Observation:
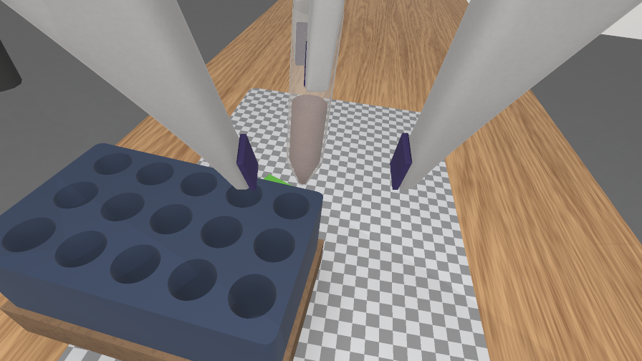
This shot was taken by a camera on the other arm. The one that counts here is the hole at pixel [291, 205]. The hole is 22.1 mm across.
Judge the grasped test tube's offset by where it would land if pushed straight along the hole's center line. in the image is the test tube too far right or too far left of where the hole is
too far right
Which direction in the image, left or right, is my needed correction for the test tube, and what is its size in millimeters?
Left, 6.0 mm
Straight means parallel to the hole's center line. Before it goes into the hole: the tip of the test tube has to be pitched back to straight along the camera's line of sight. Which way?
Toward the lens
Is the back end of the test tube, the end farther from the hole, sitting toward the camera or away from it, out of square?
Toward the camera
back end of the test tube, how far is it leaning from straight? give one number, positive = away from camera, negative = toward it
-2.1°
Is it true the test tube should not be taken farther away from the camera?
Yes
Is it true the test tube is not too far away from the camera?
No
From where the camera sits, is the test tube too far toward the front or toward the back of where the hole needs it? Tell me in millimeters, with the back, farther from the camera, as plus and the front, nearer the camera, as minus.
+10.3 mm
